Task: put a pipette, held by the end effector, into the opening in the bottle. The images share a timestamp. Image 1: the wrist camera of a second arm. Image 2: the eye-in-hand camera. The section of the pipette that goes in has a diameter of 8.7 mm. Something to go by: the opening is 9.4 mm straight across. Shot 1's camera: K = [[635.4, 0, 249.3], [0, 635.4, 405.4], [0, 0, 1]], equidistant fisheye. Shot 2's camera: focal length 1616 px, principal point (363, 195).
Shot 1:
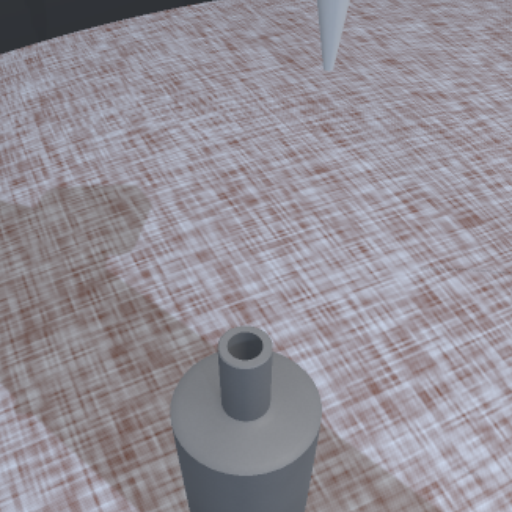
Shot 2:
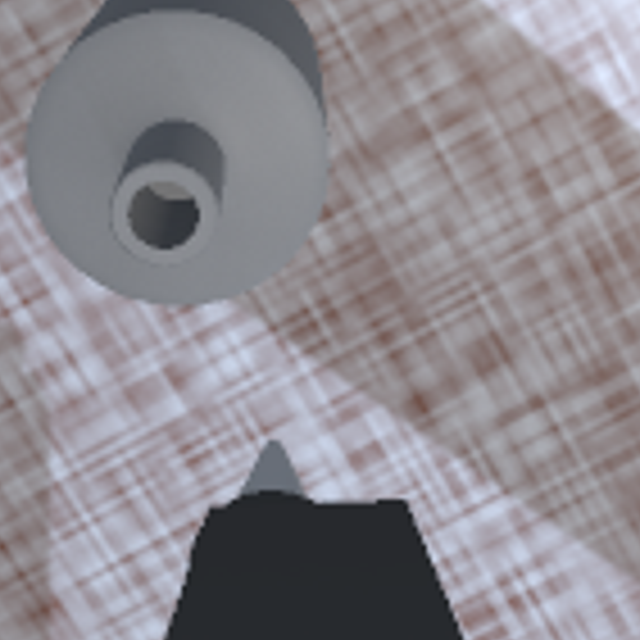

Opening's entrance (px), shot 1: (245, 345)
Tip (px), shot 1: (328, 69)
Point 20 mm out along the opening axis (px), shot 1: (244, 293)
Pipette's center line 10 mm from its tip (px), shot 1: (332, 17)
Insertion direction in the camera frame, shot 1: [0.00, 0.54, 0.84]
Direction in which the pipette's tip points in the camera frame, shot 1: [0.00, 0.62, 0.79]
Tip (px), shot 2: (273, 449)
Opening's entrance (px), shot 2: (163, 215)
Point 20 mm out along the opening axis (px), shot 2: (151, 259)
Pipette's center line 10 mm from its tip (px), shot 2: (273, 490)
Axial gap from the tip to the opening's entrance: 79 mm
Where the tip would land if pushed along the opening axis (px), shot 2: (277, 207)
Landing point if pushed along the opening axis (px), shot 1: (302, 345)
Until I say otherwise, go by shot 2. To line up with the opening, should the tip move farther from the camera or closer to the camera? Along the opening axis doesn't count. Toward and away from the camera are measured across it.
Farther
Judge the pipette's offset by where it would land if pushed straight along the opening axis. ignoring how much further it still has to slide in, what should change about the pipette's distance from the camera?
make it farther
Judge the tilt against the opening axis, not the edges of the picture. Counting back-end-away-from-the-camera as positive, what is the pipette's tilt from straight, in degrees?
-5 degrees
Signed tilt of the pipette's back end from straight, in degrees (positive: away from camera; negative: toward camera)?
-5°
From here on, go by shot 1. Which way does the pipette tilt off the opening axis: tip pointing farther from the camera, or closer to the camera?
Closer
